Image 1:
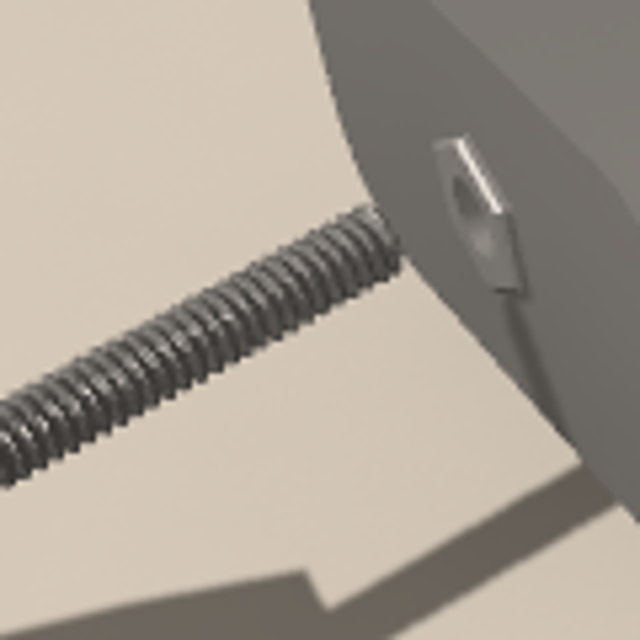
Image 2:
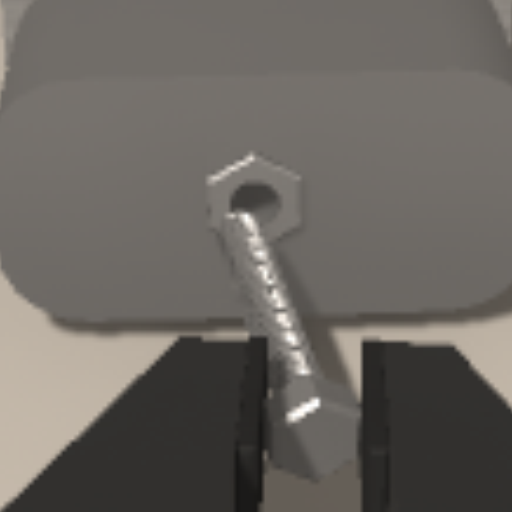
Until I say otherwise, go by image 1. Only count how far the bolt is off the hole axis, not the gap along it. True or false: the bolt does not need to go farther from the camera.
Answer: True
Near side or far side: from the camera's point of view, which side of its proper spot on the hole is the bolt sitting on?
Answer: Far side
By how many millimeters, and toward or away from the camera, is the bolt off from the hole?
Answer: 1.8 mm away from the camera.
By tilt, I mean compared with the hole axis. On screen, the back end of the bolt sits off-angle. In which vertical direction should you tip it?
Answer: Up
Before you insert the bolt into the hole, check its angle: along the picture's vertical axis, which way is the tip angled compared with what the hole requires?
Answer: Up
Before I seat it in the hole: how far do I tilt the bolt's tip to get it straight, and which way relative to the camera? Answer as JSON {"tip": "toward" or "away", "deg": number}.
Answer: {"tip": "toward", "deg": 8}
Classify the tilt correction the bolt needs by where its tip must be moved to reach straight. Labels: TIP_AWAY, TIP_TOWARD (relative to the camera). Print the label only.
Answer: TIP_TOWARD
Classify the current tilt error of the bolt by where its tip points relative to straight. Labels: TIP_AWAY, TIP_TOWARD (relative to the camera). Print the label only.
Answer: TIP_AWAY
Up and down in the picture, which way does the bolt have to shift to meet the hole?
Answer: Down
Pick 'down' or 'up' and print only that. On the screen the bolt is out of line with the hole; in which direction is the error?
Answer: up
